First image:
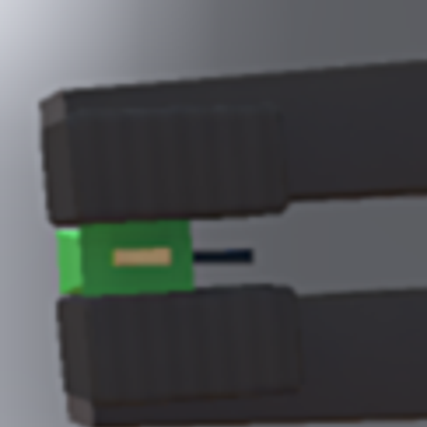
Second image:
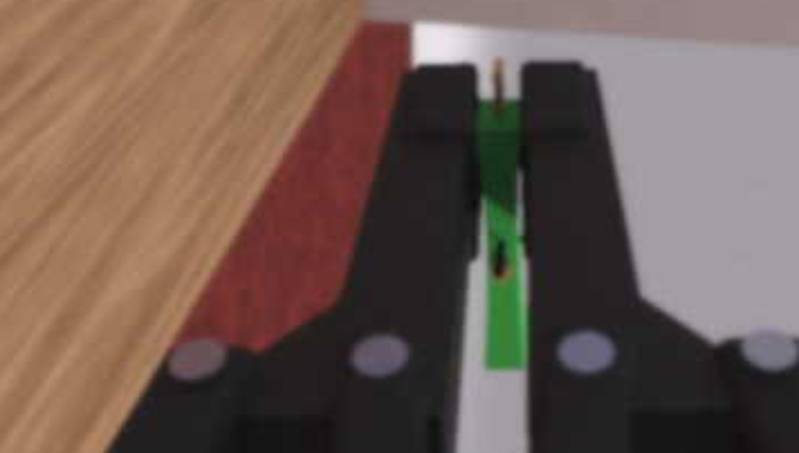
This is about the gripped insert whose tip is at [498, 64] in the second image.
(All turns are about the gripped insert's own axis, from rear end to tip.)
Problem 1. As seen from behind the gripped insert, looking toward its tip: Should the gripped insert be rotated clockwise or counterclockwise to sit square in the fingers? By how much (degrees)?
Clockwise, 2°
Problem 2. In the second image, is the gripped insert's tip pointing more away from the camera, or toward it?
Toward
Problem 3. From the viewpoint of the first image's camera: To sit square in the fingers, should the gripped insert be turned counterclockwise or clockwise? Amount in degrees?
Counterclockwise, 2°
